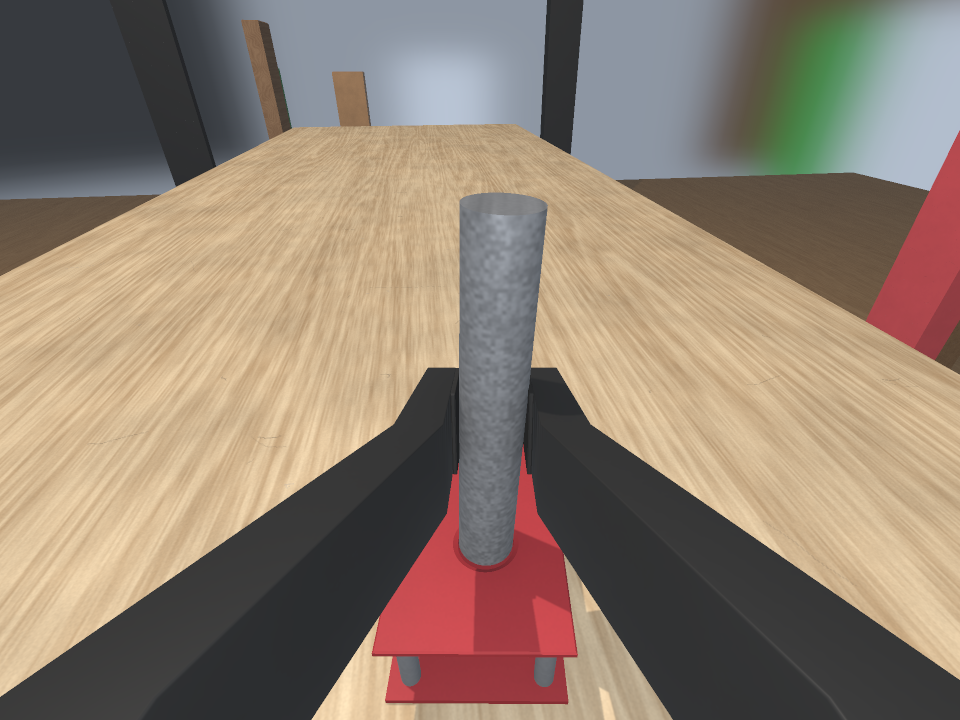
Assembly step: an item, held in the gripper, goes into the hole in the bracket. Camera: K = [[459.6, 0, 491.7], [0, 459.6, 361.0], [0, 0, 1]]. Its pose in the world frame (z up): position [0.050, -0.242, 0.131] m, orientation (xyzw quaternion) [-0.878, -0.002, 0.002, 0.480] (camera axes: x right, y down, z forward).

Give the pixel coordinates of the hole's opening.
(485, 541)
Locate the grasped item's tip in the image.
(485, 540)
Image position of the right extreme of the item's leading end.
(512, 541)
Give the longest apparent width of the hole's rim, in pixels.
56 px
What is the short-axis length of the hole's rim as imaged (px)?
49 px
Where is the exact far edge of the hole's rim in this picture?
(485, 518)
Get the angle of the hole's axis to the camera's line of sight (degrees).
35.9°
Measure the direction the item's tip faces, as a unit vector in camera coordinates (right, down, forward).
[-0.04, 0.84, 0.54]
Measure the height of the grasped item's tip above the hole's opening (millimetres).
0.4 mm
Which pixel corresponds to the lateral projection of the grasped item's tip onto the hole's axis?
(485, 540)
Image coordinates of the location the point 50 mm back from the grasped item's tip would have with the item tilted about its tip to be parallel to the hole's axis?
(483, 387)
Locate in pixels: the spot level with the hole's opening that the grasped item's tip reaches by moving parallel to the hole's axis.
(485, 542)
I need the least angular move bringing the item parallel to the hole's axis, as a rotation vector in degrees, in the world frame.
[0, -2, 0]
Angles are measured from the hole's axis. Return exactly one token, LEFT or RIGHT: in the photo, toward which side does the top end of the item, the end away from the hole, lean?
RIGHT
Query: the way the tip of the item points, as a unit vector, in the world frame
[-0.04, 0.00, -1.00]
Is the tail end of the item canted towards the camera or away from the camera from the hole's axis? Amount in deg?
Towards, 0.3°
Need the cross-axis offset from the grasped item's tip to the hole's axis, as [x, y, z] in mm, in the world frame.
[0.0, 0.0, 0.0]
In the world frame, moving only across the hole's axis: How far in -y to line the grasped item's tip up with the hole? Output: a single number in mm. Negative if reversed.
0.0
